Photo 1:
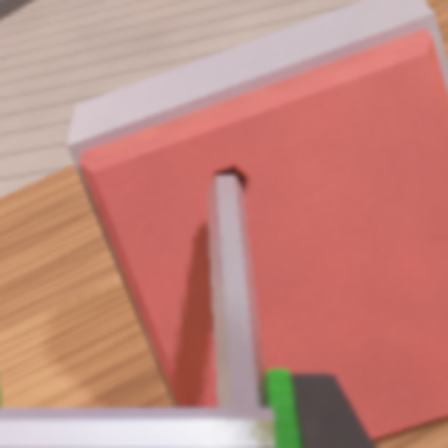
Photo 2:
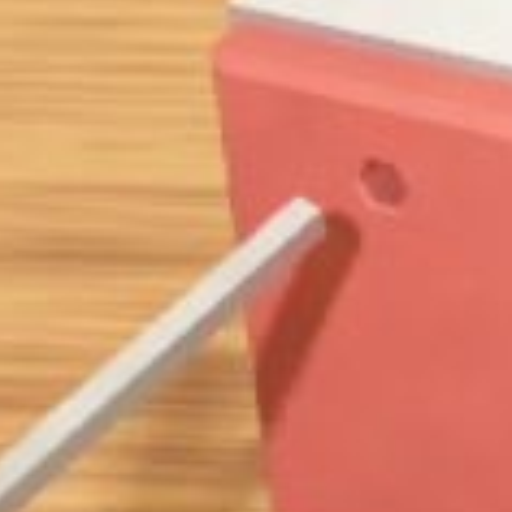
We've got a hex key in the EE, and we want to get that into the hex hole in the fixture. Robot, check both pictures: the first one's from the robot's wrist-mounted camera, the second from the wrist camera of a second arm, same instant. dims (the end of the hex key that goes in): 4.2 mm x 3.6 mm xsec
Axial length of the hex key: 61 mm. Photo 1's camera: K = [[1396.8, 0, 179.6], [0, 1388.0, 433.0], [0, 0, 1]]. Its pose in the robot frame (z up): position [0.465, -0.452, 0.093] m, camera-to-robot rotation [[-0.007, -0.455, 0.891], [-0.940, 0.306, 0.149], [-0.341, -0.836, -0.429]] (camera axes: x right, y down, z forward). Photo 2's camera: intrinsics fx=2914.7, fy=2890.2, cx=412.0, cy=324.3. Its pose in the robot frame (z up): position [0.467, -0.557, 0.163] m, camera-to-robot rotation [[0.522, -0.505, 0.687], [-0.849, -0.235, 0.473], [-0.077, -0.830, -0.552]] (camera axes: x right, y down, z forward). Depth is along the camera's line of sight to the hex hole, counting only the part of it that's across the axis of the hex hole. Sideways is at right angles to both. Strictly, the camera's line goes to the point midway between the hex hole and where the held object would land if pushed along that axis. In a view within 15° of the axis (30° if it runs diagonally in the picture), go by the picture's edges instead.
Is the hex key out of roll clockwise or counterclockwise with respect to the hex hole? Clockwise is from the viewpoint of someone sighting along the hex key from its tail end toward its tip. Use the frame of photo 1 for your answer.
Clockwise
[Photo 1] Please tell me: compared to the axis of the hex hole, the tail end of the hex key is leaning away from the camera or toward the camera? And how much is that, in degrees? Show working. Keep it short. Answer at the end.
Tip at x=225, y=190
50 mm back along its center line: x=241, y=384
If it were straight, that would be at x=246, y=365
The difference has a component of 18.0 px away from the camera
At about 10.66 px/mm, that's 18.0 / 10.66 = 1.7 mm
Its tail end leans asin(1.7 / 50) = 2° that way, so its tip points toward the camera
Answer: Away, 2°
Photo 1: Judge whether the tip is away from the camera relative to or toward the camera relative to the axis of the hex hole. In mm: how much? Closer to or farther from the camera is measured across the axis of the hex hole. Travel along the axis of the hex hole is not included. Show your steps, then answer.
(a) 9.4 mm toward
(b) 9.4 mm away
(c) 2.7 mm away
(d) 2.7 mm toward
Photo 1: tip at x=225, y=190, hex hole at x=230, y=185
Photo 2: tip at x=307, y=218, hex hole at x=381, y=187
Let g be the gap along the axis, d the offset away from photo 1's camera, and s the offset to the right in photo 1
s ≈ -0.7 mm
In photo 1 it looks 0.4 mm out along the axis: 0.29 g + 0.96 d + 0.01 s = 0.4
In photo 2 it looks 5.9 mm out along the axis: 0.71 g + 0.6 d - 0.37 s = 5.9
Solving: g = 10.2 mm, d = -2.7 mm
Answer: d
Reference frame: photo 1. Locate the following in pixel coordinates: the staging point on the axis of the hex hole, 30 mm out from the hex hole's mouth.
x=241, y=270
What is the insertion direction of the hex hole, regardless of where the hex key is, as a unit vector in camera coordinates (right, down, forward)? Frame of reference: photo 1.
[-0.01, -0.45, 0.89]
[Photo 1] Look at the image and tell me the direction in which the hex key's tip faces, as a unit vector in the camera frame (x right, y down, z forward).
[0.00, -0.49, 0.87]
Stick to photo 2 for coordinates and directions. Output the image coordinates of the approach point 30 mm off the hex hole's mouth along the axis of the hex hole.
x=166, y=377
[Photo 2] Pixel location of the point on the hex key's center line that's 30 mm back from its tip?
x=71, y=428
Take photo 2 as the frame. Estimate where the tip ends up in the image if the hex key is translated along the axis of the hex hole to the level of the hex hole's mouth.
x=377, y=157
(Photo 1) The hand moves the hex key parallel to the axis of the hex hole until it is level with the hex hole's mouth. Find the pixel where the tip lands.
x=222, y=165
